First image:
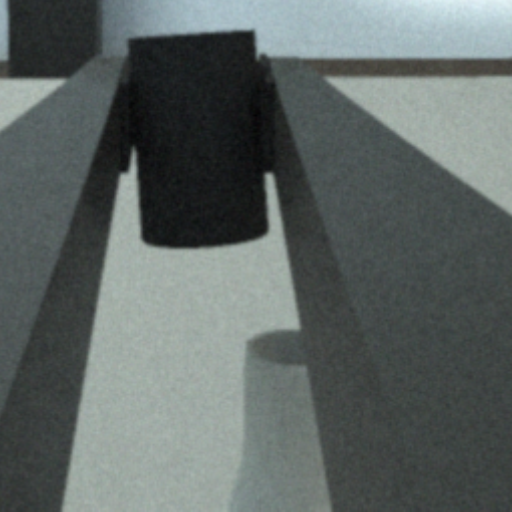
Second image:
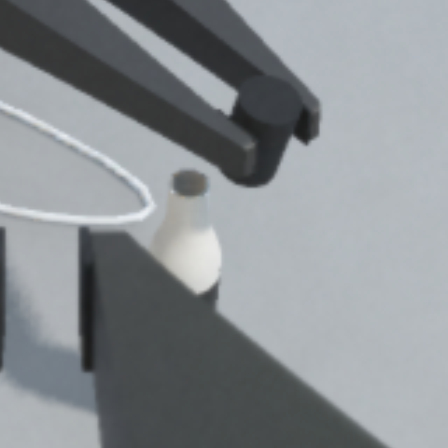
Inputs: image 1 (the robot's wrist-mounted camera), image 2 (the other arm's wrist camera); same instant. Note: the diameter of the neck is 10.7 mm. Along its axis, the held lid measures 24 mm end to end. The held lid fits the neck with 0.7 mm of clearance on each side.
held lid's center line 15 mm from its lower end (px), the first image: (196, 111)
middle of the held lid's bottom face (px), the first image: (205, 236)
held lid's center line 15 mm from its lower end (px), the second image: (260, 124)
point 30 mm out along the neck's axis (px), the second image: (194, 98)
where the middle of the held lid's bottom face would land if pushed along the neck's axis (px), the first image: (204, 312)
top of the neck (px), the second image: (189, 183)
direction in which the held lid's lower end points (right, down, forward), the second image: [-0.11, 0.60, 0.79]
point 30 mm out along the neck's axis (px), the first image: (297, 83)
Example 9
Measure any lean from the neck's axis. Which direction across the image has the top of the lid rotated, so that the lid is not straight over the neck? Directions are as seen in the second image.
Right
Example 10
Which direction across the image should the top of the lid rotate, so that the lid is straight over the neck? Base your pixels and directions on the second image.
Left
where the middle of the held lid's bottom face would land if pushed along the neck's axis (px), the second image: (243, 189)
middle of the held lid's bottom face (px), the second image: (246, 163)
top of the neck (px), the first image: (292, 347)
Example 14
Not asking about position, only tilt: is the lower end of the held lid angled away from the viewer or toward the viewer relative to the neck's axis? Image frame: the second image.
away
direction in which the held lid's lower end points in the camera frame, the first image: [0.07, 1.00, -0.01]
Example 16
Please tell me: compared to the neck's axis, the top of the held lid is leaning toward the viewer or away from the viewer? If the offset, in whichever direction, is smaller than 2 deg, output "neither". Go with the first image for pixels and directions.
away
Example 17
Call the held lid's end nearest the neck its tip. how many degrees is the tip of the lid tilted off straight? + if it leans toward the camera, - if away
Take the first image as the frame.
+9°
